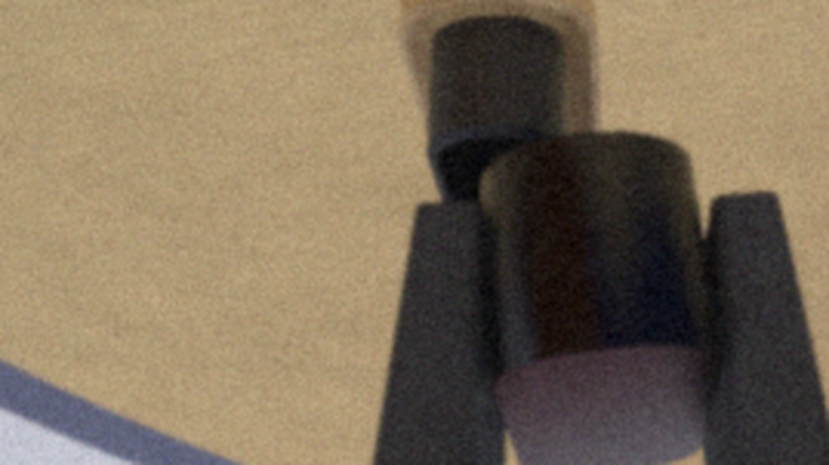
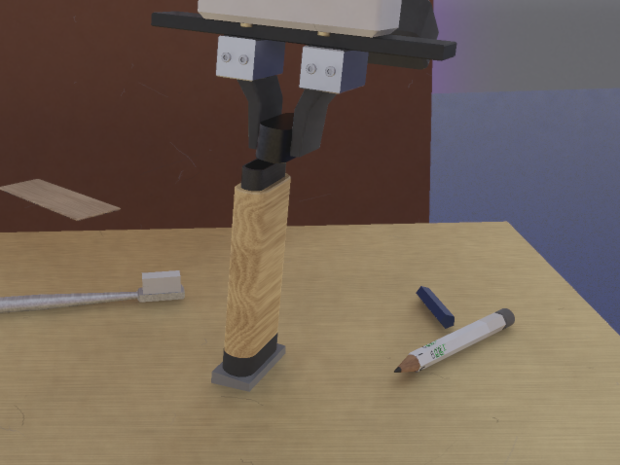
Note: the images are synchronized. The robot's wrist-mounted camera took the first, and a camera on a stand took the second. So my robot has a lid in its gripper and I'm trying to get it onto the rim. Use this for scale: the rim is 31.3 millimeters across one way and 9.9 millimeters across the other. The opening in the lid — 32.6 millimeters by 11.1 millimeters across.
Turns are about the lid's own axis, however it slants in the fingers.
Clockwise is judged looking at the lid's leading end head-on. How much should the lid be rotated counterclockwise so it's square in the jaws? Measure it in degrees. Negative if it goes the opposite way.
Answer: 0
